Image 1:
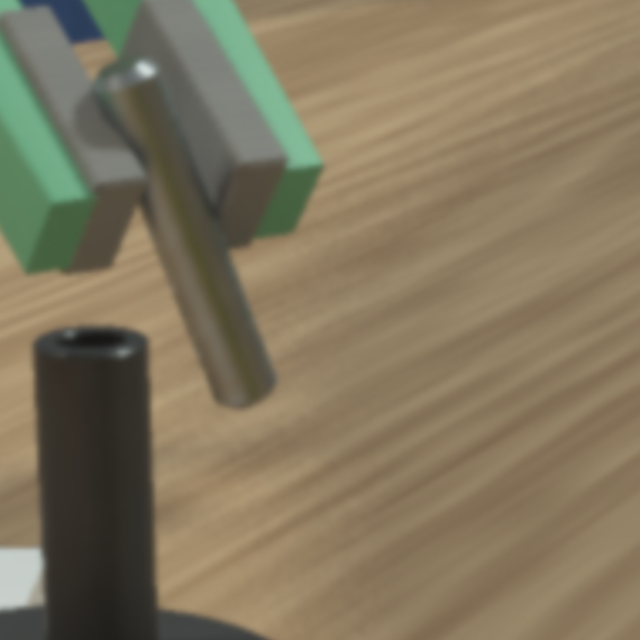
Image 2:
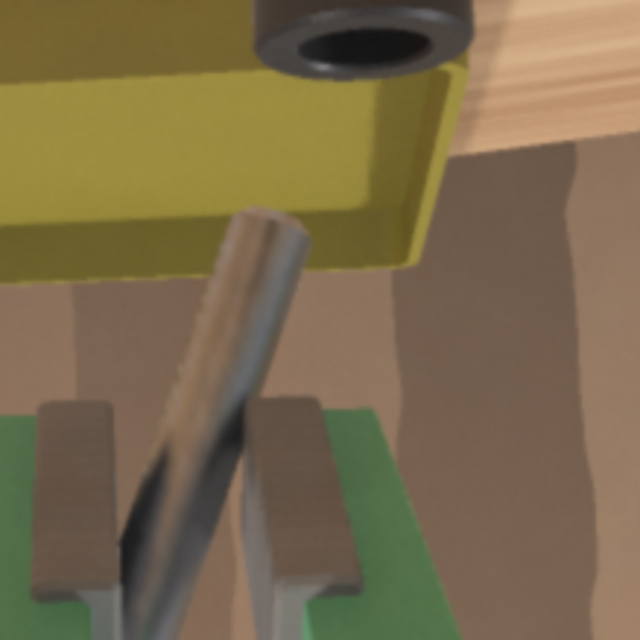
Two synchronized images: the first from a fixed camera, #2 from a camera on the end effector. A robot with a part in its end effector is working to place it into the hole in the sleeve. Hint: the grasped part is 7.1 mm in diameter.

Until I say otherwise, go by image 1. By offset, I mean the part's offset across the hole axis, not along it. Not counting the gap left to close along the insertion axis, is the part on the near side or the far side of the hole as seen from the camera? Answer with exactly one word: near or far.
near
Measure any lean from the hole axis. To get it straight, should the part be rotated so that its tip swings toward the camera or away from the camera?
Toward the camera
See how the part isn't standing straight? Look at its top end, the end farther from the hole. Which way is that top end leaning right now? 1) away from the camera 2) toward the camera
2
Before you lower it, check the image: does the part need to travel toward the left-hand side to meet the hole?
Yes
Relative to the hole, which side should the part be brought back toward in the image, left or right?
Left
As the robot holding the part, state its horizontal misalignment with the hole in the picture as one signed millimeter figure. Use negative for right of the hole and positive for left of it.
-17.2 mm
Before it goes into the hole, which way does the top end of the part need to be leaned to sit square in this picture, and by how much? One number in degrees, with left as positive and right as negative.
-18°
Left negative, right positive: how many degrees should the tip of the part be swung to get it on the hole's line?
-18°
